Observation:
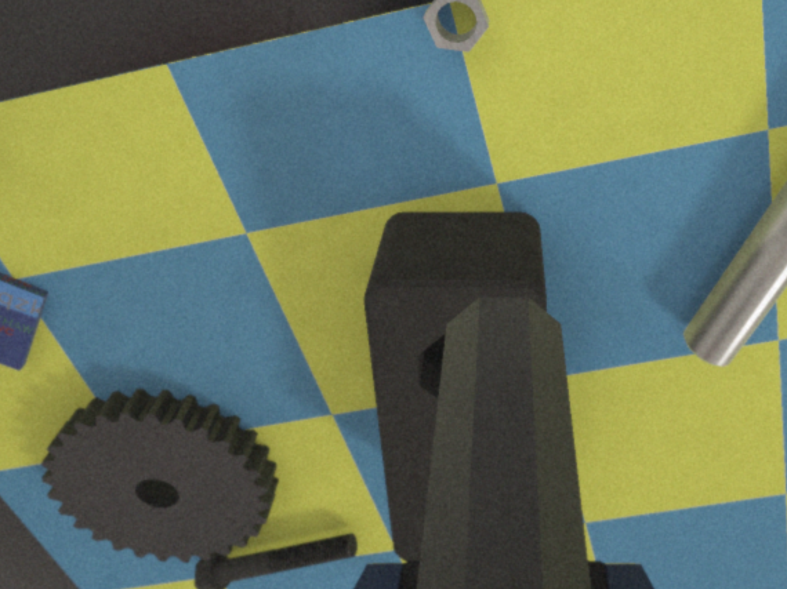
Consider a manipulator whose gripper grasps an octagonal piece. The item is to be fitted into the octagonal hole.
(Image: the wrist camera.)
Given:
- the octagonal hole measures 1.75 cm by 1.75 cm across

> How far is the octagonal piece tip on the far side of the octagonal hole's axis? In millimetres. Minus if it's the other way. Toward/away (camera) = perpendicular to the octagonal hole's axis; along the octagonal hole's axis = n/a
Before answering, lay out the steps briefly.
Tip at (503, 342), octagonal hole at (465, 371)
Gap along the axis ≈ 23.6 mm
Pushed straight in, it lands at (503, 246)
Its miss has a component of 126.2 px closer to the camera
Scale that way ≈ 4.53 px/mm
Offset = 126.2 / 4.53 = 27.9 mm
Answer: -27.9
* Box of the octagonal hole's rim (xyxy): [417, 334, 513, 405]
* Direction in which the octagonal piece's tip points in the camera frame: [0.00, -0.47, 0.89]
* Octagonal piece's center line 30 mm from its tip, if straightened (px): (503, 552)
